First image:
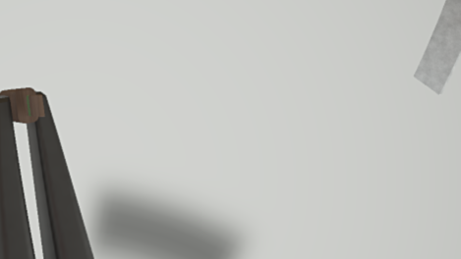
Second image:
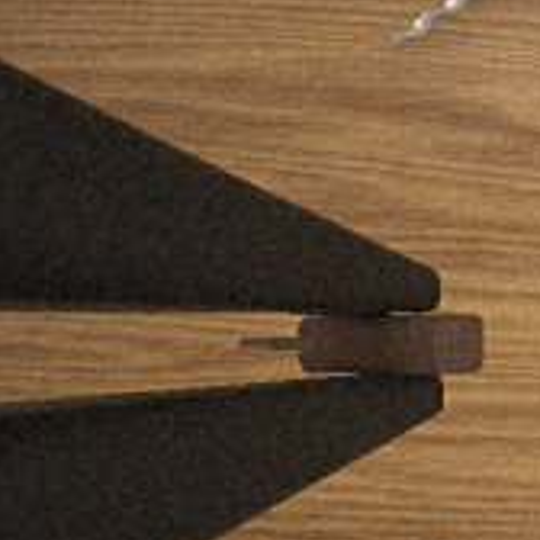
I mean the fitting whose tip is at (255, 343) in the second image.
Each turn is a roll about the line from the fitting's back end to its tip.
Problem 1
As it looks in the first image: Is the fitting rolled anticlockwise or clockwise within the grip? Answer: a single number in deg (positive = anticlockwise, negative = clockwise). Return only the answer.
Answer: -1
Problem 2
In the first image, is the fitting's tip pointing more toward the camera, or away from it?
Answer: toward
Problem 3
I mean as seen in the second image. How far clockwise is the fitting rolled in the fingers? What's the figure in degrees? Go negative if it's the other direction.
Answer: -1
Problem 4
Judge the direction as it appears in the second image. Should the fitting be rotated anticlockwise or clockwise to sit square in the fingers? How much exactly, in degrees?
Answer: 1 deg clockwise
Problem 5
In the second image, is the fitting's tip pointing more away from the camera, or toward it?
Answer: away
